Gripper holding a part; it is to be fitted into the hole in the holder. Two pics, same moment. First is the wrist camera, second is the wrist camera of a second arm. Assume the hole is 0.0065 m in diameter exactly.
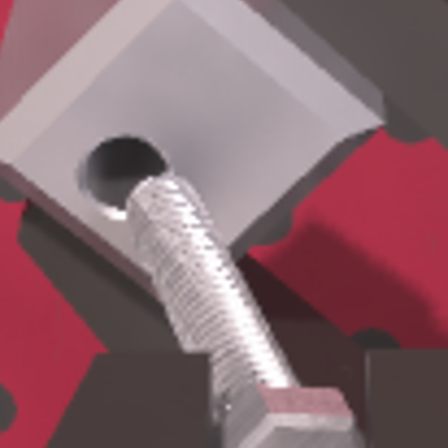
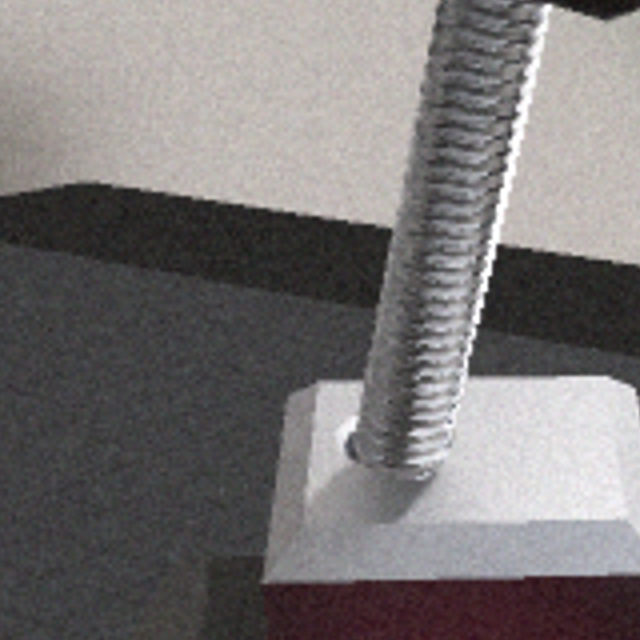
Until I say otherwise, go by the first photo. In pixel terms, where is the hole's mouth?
x=125, y=176
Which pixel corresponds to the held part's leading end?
x=161, y=207
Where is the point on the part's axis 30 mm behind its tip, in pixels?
x=259, y=407
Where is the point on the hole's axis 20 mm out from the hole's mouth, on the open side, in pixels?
x=106, y=309
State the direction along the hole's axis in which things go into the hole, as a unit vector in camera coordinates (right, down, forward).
[-0.01, -0.43, 0.90]
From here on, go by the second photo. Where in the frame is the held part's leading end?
x=399, y=450
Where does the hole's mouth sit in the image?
x=395, y=437
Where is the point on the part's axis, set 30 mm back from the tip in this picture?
x=488, y=29
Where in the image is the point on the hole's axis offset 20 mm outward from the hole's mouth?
x=383, y=146
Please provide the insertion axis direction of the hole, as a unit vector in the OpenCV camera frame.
[0.01, 0.88, 0.47]
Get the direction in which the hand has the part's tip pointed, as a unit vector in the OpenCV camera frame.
[-0.18, 0.78, 0.60]
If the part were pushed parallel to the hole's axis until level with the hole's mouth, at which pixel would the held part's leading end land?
x=400, y=465
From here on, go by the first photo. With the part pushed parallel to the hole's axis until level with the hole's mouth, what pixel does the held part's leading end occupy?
x=162, y=200
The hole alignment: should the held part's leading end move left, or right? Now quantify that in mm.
left, 3.0 mm
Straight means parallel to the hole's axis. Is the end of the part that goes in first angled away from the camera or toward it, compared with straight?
away
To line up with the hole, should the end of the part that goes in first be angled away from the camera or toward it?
toward
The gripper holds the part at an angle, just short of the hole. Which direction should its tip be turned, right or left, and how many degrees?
Right, 15 degrees
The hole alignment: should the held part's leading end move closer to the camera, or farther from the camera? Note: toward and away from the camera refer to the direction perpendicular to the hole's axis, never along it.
closer
